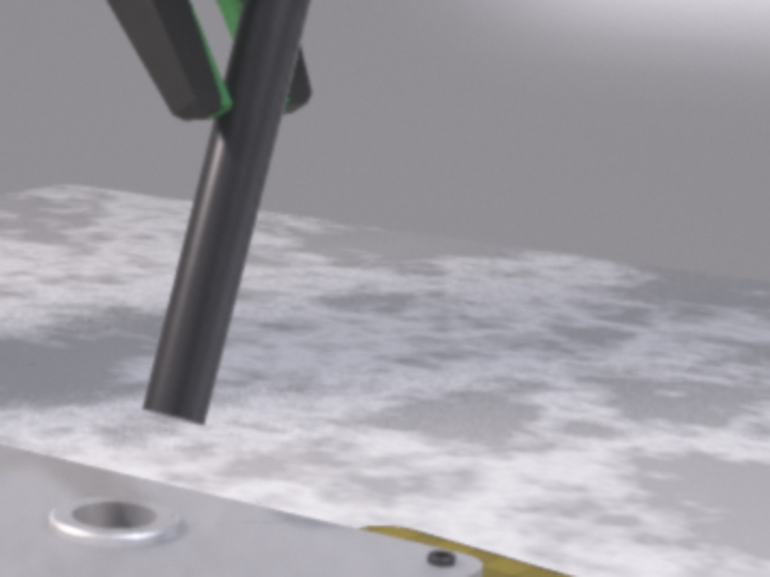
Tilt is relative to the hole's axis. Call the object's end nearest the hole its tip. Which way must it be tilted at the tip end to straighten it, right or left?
right

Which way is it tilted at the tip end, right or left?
left

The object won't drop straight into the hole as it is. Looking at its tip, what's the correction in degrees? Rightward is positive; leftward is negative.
+12°

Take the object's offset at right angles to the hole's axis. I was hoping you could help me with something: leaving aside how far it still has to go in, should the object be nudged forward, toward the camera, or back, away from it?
forward

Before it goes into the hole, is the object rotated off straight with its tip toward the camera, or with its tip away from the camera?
It's rotated with its tip toward the camera.

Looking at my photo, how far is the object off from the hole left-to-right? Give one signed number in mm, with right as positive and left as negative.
+7.9 mm

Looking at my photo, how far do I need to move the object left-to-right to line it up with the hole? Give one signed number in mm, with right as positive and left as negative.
-7.9 mm
